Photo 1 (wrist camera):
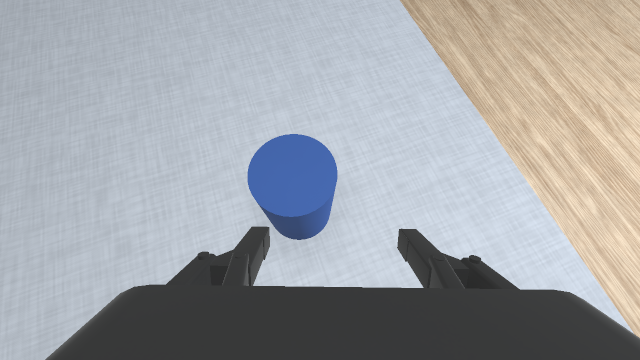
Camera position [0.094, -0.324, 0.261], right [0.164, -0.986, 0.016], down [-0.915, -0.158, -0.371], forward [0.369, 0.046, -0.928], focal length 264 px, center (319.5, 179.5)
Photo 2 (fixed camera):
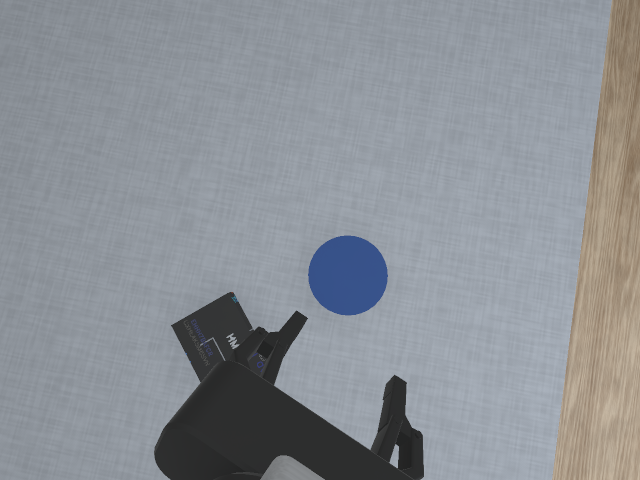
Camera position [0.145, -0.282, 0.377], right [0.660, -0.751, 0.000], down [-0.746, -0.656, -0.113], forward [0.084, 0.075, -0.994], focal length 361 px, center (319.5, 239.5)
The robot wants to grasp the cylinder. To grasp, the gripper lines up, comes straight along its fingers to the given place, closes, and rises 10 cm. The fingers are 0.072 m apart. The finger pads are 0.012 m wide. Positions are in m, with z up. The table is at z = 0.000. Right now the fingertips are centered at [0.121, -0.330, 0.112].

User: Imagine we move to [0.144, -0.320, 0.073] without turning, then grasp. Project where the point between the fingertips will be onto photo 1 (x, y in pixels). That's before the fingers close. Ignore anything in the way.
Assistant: [322, 212]

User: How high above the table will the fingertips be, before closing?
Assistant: 0.073 m

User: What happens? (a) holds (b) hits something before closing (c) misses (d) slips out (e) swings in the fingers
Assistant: b

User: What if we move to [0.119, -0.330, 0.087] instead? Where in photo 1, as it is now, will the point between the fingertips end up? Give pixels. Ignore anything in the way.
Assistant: [332, 245]

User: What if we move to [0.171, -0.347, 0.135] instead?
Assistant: [381, 144]
